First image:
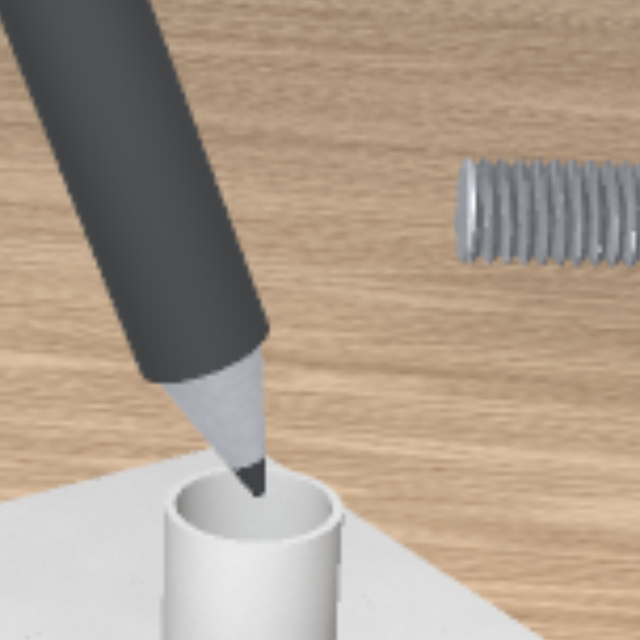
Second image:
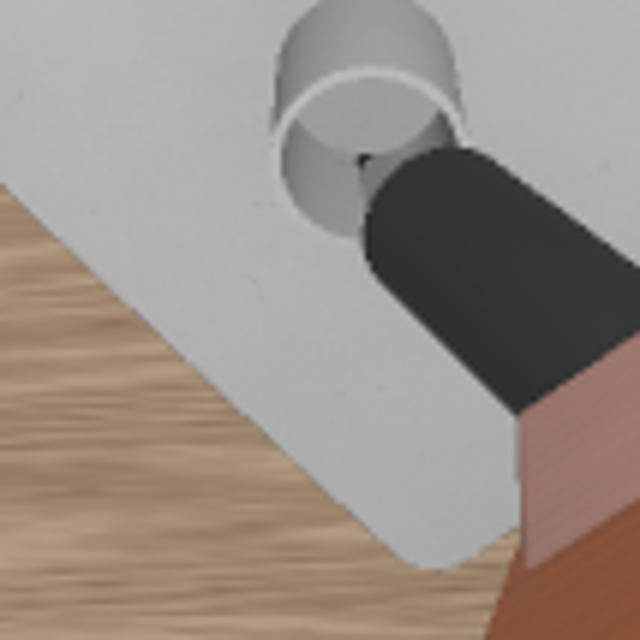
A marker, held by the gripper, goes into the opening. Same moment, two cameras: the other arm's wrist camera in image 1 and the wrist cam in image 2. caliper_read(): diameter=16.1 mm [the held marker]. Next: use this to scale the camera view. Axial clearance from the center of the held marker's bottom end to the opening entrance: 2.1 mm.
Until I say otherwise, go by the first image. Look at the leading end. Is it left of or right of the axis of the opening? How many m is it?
right, 0.0007 m

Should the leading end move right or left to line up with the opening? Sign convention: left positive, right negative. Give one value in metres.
+0.0007

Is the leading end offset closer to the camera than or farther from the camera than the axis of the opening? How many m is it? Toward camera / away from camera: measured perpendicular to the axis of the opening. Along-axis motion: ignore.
closer, 0.0010 m

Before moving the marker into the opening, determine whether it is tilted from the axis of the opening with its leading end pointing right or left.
right

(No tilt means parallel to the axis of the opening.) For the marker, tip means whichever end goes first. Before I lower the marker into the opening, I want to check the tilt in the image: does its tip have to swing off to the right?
No
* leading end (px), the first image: [259, 493]
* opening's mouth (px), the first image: [254, 504]
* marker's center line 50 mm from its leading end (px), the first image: [114, 112]
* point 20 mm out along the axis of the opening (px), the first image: [259, 351]
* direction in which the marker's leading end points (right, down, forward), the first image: [0.33, 0.87, 0.38]
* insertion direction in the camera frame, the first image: [-0.03, 0.91, 0.40]
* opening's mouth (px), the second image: [370, 160]
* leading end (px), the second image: [363, 159]
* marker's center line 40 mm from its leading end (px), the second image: [537, 307]
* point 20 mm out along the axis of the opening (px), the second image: [374, 239]
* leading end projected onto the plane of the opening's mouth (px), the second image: [363, 152]
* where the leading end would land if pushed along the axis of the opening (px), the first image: [259, 508]

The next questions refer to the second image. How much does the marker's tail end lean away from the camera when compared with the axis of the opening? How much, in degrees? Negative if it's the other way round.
-1

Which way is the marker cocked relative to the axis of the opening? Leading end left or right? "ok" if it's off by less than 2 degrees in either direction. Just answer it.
left

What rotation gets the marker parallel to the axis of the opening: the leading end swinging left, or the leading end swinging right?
right
